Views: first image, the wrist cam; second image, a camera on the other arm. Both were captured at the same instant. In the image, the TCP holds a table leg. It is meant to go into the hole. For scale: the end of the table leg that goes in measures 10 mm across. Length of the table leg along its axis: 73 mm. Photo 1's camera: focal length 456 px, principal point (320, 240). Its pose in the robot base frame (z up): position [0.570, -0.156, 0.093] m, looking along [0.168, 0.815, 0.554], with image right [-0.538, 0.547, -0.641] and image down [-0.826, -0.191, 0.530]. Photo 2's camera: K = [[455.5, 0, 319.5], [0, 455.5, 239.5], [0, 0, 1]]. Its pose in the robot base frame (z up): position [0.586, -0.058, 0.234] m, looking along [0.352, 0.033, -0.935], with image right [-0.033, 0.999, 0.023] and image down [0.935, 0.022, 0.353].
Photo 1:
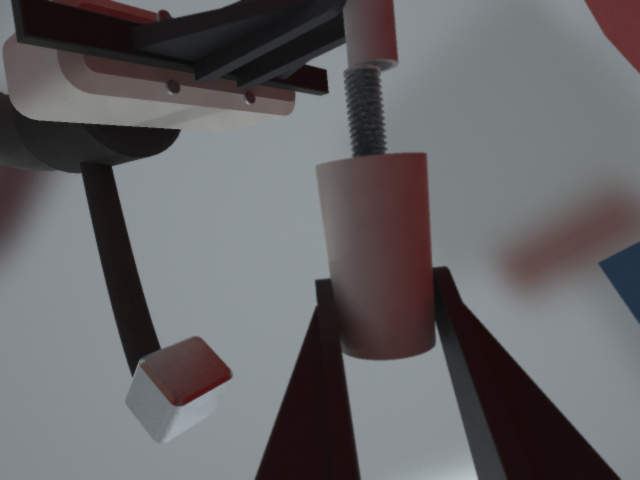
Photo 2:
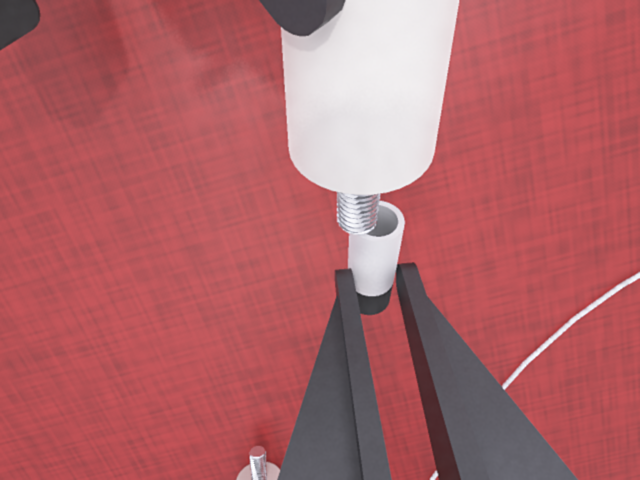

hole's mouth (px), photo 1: (373, 67)
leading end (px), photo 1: (361, 69)
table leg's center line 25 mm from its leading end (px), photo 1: (370, 166)
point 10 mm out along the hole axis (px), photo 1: (376, 105)
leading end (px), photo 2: (357, 220)
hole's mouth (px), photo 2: (377, 220)
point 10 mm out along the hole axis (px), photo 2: (380, 191)
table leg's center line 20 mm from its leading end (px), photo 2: (360, 156)
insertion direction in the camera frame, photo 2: [0.02, 0.62, 0.78]
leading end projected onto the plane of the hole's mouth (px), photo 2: (357, 223)
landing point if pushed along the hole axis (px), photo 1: (361, 64)
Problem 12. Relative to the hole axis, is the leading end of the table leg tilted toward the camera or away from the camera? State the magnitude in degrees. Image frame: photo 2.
1° toward
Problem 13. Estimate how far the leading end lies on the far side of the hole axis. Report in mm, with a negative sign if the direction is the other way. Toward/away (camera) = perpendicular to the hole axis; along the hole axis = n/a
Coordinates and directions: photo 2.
-1.6
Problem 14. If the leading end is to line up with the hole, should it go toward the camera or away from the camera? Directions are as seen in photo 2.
away
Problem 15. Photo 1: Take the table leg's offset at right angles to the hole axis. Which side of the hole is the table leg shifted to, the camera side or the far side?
The camera side, 4.1 mm.
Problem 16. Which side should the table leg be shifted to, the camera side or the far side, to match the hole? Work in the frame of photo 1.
The far side, 4.1 mm.
